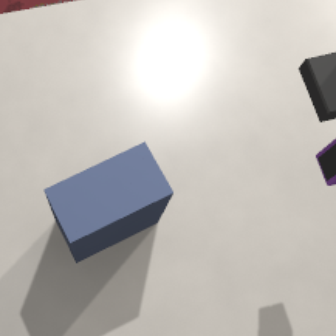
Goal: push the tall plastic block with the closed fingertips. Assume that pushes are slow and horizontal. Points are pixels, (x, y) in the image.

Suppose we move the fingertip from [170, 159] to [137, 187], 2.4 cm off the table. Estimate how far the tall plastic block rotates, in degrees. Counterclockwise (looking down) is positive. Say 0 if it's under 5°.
0
